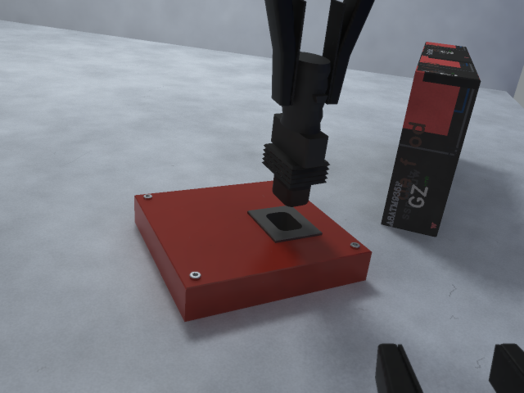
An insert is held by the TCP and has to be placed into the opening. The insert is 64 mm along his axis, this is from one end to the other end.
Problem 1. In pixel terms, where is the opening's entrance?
(283, 221)

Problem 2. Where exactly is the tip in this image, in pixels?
(289, 197)

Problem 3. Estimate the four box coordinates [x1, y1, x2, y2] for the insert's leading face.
[272, 188, 307, 206]

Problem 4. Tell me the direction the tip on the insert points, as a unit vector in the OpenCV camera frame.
[-0.10, 0.87, 0.48]

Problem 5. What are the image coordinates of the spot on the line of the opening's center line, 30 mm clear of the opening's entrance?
(291, 161)

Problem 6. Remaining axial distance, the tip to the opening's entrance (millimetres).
12 mm

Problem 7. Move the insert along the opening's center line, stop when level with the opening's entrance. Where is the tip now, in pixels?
(286, 220)

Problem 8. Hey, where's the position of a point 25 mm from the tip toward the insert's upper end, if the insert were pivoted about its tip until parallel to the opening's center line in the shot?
(296, 146)

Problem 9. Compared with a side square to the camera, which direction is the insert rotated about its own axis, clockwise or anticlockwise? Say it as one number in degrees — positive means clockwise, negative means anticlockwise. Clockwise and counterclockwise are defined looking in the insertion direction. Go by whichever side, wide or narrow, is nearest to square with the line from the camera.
-34

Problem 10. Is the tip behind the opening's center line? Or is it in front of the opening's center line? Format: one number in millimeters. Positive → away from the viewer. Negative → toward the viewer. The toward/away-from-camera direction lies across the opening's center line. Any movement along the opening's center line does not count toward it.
1

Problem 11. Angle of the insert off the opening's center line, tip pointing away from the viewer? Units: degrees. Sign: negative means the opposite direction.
4

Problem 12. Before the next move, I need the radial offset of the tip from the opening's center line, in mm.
2
